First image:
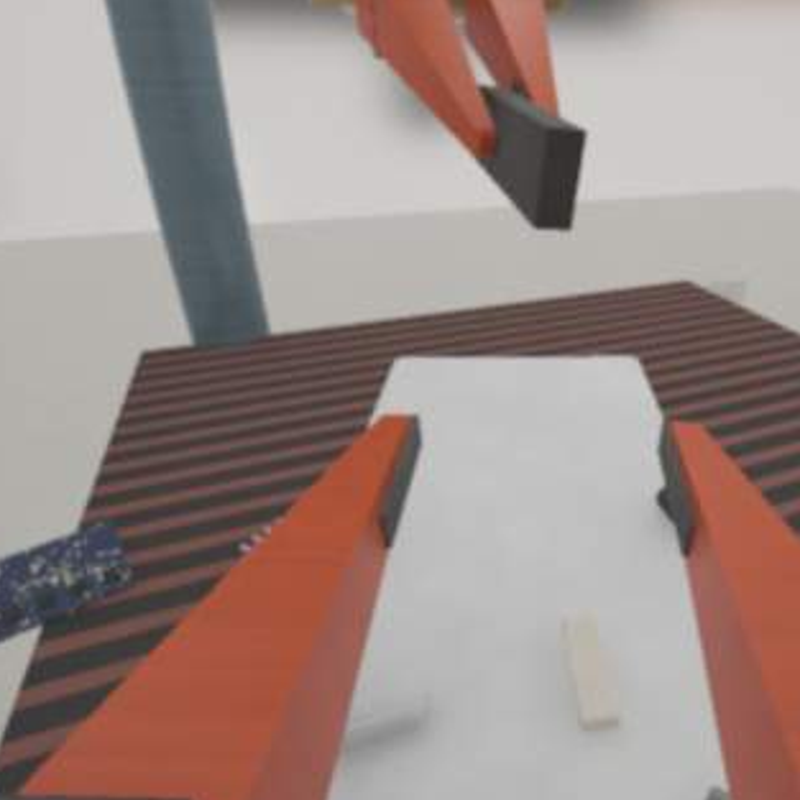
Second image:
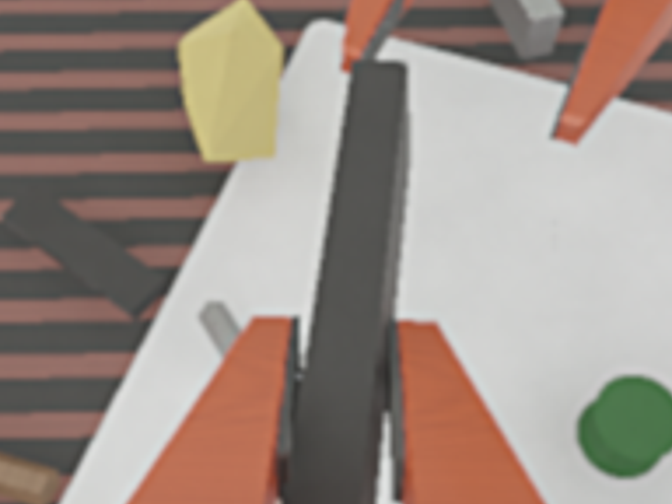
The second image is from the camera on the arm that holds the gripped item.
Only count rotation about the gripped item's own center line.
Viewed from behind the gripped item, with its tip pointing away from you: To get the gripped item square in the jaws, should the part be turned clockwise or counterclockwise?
clockwise
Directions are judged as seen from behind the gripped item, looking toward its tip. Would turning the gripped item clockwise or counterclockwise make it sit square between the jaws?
clockwise
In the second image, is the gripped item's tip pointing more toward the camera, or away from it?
away
